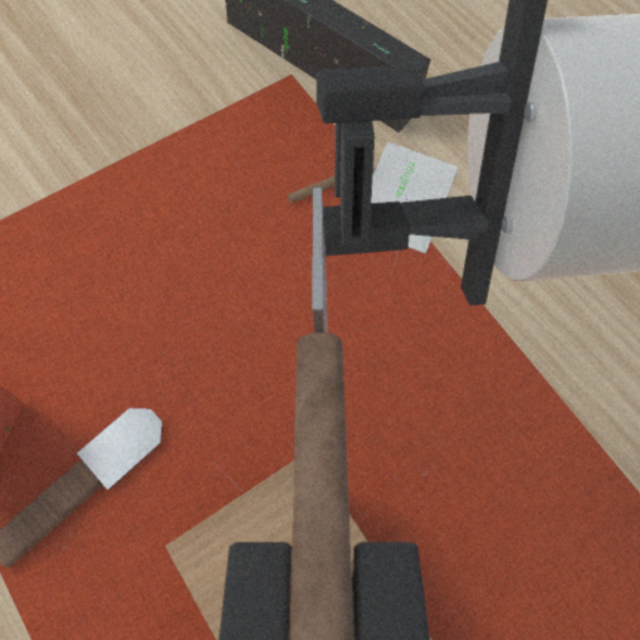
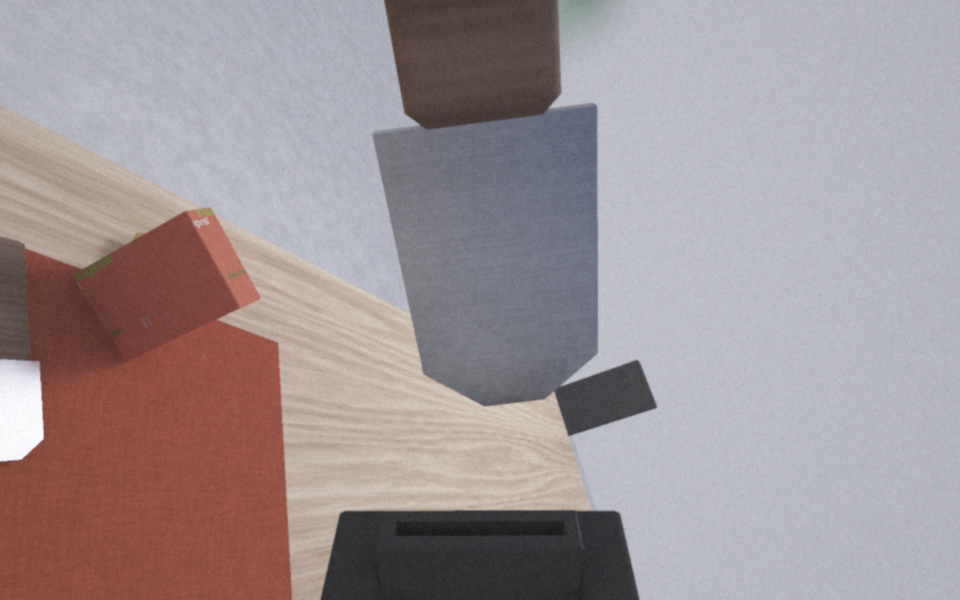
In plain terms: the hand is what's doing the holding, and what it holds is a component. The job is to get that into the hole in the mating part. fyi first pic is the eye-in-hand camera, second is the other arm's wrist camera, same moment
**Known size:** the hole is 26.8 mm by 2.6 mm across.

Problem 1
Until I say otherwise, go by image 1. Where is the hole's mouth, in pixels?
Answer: (357, 194)
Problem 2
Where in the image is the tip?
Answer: (319, 212)
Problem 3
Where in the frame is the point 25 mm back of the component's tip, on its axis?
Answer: (320, 288)
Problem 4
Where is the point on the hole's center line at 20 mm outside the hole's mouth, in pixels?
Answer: (361, 238)
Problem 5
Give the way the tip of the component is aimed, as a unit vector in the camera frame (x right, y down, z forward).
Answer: [0.00, -0.72, 0.70]
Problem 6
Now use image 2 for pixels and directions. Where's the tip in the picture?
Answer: (514, 401)
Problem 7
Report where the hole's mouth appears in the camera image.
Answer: (479, 528)
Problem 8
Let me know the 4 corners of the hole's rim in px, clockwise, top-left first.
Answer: (395, 521), (564, 520), (566, 535), (393, 536)
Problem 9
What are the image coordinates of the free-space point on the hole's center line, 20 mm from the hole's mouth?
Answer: (479, 434)
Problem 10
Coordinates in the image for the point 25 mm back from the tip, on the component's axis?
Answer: (499, 258)
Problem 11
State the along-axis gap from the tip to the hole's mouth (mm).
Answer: 17.5
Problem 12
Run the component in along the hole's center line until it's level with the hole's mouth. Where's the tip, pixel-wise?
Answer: (511, 478)
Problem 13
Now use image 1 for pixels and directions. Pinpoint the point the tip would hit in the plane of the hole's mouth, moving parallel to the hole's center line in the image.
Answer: (319, 175)
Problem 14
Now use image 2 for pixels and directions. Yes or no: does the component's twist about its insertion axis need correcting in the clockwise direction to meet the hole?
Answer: Yes
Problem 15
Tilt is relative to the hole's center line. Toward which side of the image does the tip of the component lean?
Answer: Right
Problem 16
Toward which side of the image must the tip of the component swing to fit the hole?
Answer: Left
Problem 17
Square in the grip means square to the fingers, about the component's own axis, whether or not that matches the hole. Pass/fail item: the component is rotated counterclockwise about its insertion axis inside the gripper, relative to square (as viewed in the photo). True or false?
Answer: True
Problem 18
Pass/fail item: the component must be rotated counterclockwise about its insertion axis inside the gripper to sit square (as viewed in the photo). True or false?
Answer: False
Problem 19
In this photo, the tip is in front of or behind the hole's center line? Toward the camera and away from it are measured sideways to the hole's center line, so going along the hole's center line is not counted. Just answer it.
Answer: behind
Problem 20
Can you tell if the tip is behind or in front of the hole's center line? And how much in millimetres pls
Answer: 10.1 mm behind
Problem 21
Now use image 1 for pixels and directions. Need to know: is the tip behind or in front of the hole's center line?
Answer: in front
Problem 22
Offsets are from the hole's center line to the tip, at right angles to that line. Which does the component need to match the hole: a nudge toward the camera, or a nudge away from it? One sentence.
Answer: It needs a nudge away from the camera.
